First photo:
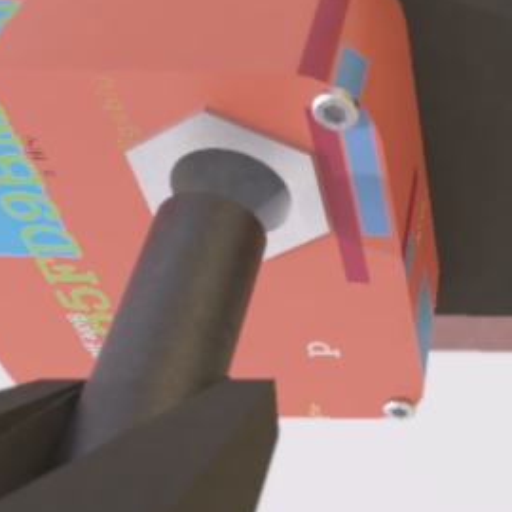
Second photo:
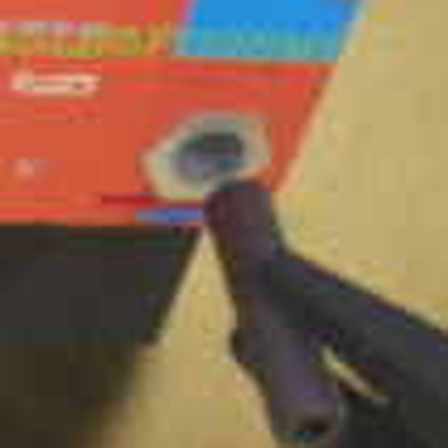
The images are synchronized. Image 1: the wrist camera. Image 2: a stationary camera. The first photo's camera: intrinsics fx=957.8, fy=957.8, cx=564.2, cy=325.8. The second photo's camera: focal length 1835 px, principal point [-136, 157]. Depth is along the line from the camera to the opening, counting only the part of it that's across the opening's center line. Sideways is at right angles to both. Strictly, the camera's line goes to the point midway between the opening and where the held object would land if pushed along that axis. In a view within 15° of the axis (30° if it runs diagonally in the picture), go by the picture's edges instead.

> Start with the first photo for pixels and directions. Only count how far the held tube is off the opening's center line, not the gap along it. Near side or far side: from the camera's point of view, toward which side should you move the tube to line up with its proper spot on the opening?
Far side
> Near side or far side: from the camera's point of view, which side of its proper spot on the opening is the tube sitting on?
Near side
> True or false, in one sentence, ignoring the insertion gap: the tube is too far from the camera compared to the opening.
False, it is not too far from the camera.
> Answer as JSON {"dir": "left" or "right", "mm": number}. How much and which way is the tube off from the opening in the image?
{"dir": "left", "mm": 1.0}
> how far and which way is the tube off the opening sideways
1.0 mm left
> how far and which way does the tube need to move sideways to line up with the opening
1.0 mm right
